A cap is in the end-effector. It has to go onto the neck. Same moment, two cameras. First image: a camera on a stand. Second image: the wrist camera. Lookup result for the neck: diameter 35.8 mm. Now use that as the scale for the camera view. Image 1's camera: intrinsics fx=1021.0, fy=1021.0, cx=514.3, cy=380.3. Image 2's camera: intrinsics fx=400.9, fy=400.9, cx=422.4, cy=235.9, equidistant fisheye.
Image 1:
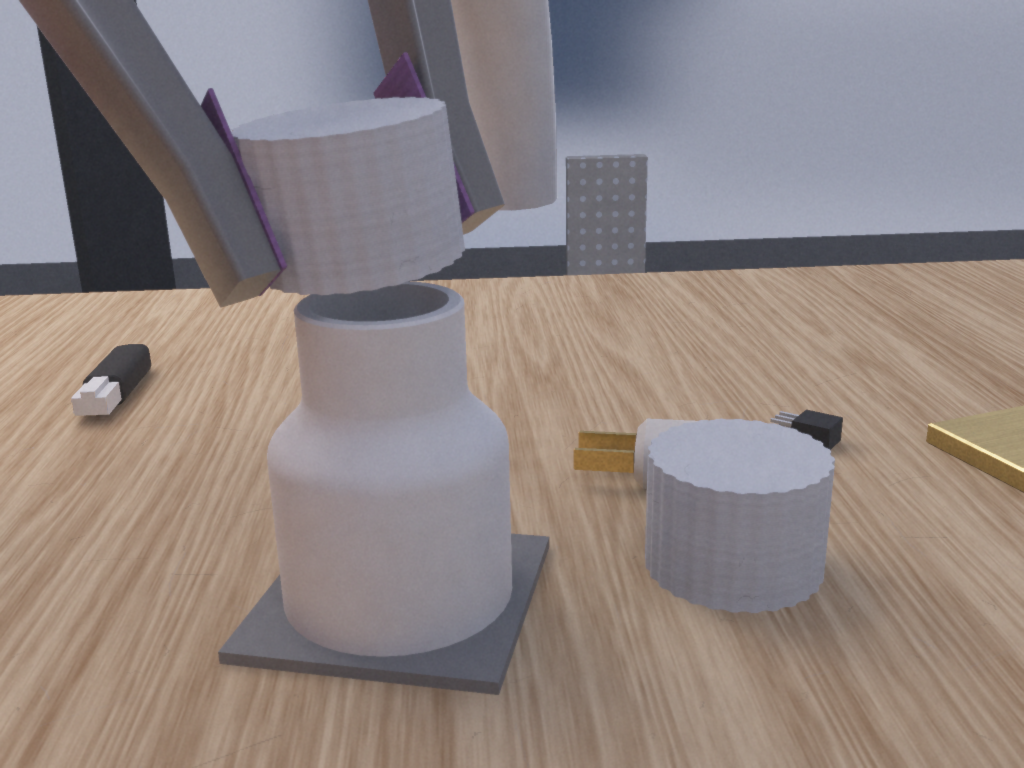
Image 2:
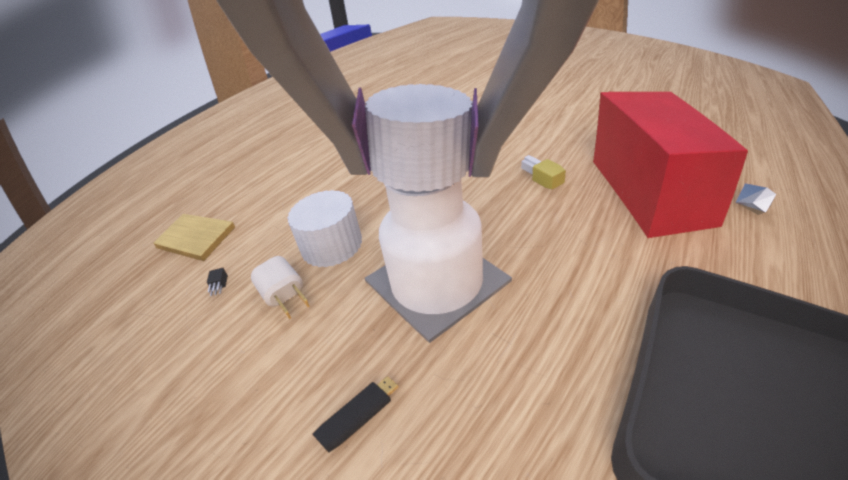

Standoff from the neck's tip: 8 mm
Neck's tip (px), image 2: [422, 173]
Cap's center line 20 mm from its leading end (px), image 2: [419, 123]
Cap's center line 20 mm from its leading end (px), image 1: [347, 166]
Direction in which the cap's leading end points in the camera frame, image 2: [0.01, 0.76, 0.65]
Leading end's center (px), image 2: [419, 164]
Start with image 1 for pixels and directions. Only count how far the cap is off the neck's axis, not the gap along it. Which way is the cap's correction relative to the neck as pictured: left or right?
Right
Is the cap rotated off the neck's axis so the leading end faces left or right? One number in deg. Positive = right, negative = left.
6
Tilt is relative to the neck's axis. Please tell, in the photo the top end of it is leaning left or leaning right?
left
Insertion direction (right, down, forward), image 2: [0.12, 0.76, 0.64]
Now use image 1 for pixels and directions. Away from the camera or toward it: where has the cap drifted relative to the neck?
Away from it
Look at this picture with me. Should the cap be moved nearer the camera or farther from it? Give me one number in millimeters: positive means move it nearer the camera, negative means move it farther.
+5 mm
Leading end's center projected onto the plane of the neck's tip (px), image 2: [421, 179]
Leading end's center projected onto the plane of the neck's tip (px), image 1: [366, 296]
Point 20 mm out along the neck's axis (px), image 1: [373, 206]
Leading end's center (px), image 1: [363, 260]
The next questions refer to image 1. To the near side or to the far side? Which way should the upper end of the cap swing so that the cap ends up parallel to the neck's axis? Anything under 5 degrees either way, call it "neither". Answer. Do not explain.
neither
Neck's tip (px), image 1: [379, 301]
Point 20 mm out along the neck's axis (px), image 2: [416, 134]
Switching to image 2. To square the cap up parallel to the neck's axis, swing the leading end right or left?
Right
